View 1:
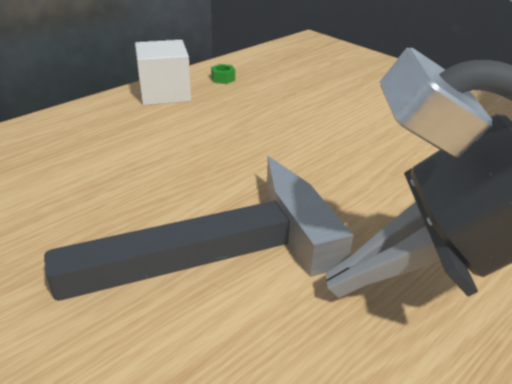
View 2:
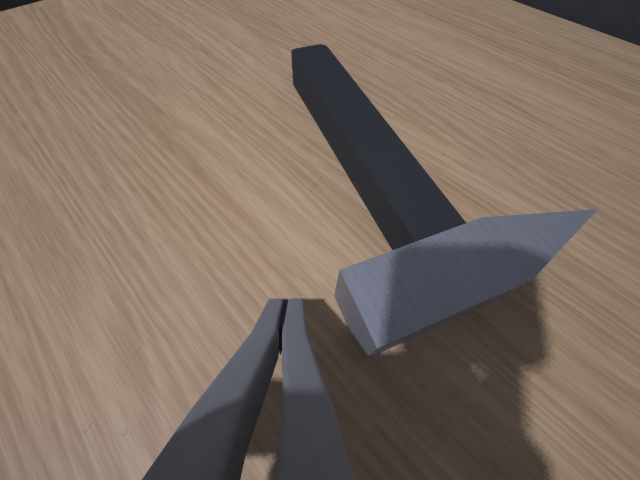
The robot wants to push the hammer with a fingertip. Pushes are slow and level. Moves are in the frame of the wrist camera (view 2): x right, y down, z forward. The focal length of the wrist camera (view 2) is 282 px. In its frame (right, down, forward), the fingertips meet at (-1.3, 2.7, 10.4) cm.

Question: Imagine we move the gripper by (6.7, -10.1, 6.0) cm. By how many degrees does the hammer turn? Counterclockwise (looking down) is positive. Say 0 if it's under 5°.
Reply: -46
